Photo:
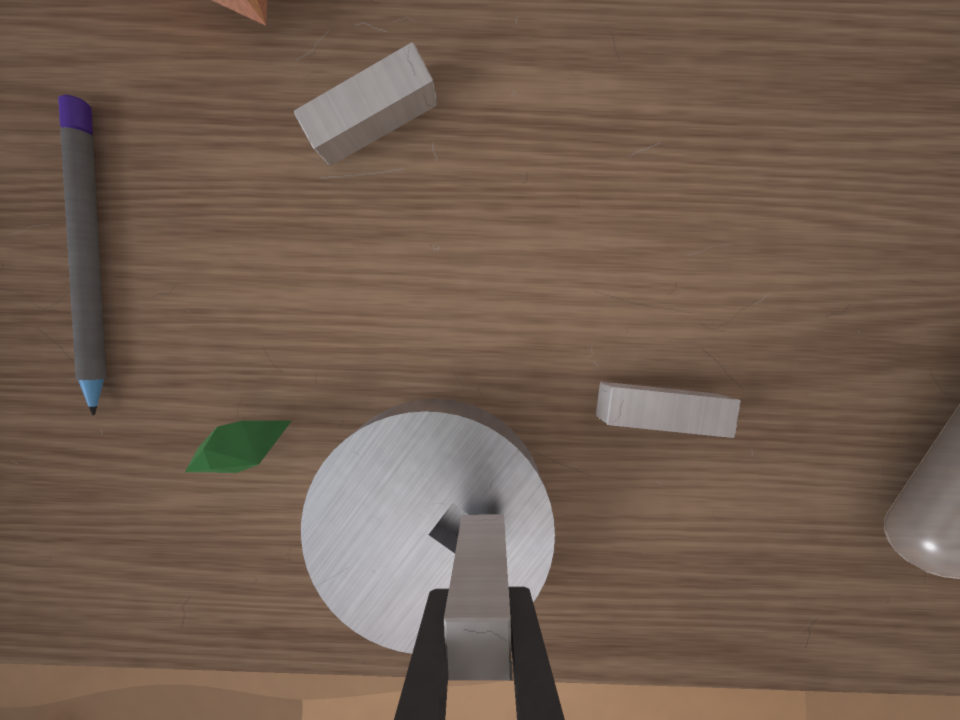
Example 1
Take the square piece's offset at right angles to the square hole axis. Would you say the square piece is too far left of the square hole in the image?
No

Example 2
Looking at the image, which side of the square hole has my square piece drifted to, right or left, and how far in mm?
Right, 8.2 mm

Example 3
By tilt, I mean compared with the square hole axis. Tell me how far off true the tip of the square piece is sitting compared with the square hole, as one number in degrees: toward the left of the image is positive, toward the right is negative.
-2°

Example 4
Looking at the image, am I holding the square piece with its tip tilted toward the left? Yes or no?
No

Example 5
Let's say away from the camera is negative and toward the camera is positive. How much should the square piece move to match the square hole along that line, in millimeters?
-1.6 mm

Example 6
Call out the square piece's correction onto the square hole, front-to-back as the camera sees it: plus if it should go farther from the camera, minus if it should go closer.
+1.6 mm
